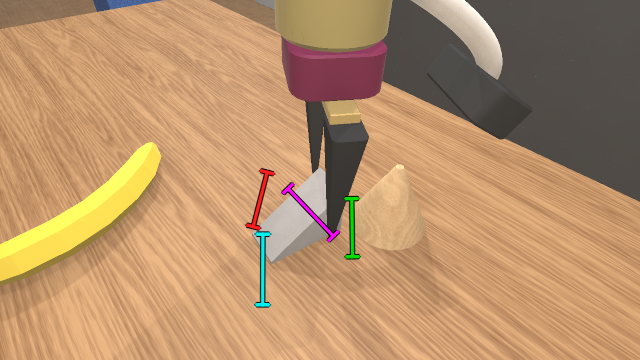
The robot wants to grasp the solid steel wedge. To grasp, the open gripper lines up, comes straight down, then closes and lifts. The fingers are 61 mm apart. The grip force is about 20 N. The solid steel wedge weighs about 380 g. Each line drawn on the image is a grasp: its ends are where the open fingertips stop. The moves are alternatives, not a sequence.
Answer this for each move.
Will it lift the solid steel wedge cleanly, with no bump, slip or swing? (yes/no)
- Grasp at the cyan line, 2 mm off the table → no
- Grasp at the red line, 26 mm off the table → no
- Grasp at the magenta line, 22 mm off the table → yes
